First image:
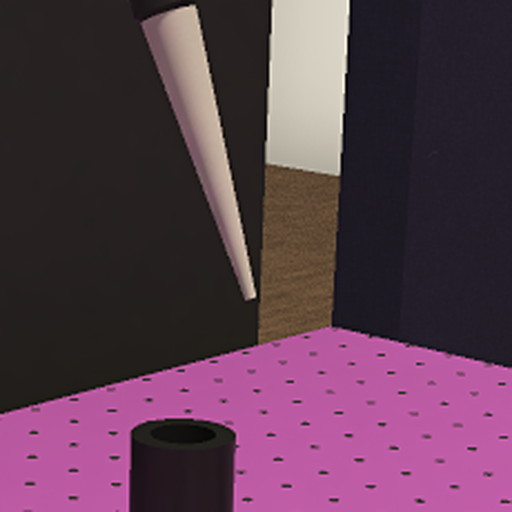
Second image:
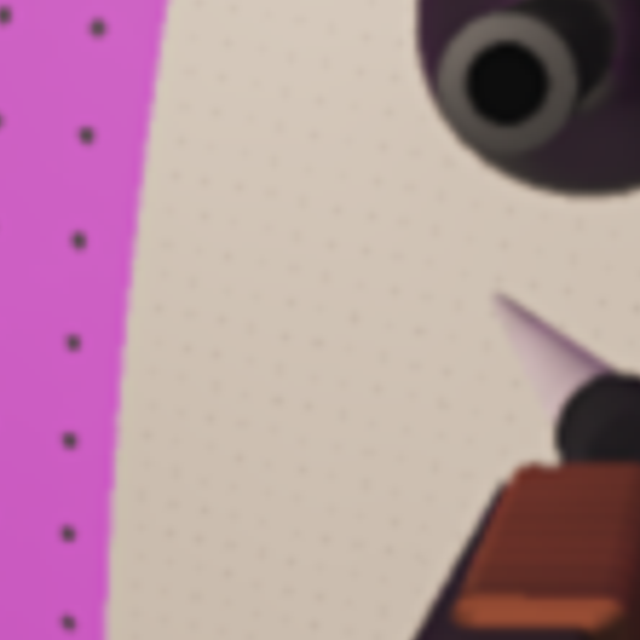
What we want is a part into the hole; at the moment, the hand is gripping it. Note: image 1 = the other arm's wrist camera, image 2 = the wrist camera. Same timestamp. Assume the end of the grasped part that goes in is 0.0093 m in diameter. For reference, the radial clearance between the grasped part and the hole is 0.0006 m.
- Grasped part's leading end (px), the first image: (250, 298)
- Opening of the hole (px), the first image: (183, 433)
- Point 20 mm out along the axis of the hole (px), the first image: (186, 311)
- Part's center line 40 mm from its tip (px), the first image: (181, 60)
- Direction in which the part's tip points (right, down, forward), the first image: [0.29, 0.94, 0.18]
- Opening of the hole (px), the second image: (506, 83)
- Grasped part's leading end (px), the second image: (497, 299)
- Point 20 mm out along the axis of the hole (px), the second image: (476, 106)
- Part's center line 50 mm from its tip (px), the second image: (619, 437)
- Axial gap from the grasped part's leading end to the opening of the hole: 17.8 mm
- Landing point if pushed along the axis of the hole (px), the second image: (521, 263)
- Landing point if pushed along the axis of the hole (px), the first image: (246, 401)

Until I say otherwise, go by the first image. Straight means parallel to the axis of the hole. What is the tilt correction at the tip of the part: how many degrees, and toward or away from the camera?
12° away from the camera

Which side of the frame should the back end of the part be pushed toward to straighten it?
Right

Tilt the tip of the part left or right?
Left

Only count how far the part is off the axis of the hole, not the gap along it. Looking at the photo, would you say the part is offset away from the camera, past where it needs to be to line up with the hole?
Yes

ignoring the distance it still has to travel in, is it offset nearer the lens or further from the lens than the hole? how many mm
further from the lens, 19.9 mm
